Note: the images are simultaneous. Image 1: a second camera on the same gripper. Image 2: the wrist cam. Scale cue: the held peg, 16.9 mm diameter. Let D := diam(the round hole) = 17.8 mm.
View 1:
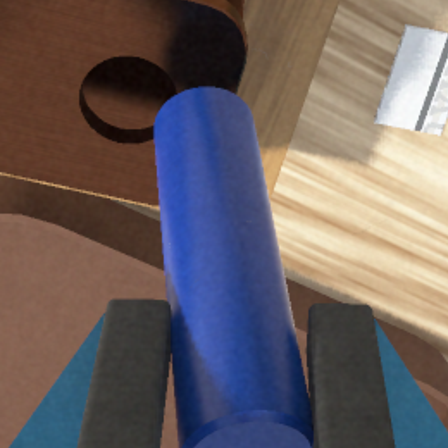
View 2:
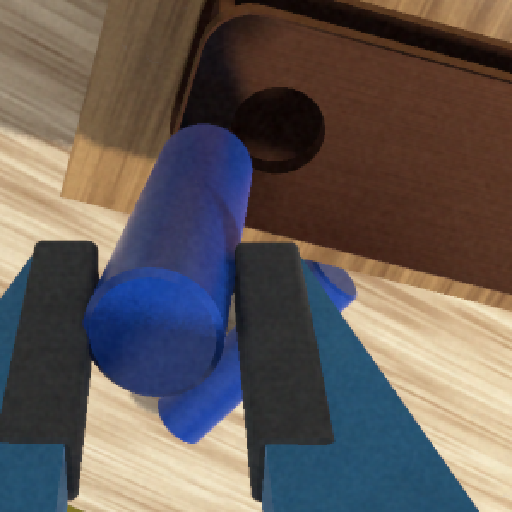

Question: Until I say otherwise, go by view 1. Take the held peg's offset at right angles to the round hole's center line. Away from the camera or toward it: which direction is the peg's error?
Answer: Toward the camera.

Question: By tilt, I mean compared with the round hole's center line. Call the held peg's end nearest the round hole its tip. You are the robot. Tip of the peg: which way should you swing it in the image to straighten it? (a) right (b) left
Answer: a

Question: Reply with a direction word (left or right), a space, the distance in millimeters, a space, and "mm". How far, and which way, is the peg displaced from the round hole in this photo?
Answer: right 13 mm

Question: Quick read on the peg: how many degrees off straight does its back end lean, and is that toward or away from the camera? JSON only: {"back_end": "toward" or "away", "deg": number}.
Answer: {"back_end": "away", "deg": 8.0}

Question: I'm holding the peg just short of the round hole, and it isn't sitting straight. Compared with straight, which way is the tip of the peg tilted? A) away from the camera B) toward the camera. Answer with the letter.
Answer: B
